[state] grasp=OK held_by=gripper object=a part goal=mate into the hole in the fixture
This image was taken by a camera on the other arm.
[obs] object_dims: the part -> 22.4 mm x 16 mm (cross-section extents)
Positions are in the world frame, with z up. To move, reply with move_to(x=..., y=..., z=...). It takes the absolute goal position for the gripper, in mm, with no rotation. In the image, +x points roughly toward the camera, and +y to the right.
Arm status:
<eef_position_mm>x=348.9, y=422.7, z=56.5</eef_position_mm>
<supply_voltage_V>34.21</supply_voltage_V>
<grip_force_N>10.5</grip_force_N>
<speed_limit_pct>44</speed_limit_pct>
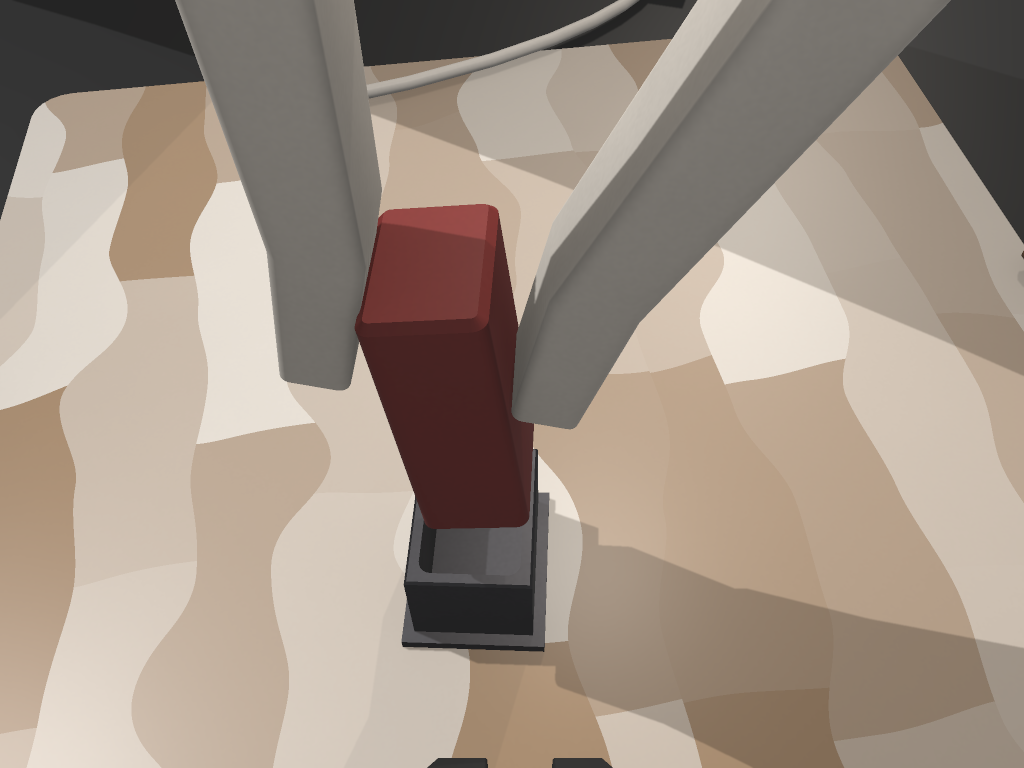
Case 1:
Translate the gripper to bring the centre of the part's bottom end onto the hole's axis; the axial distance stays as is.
move_to(x=350.0, y=420.8, z=56.5)
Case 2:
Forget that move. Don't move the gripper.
move_to(x=348.9, y=422.7, z=56.5)
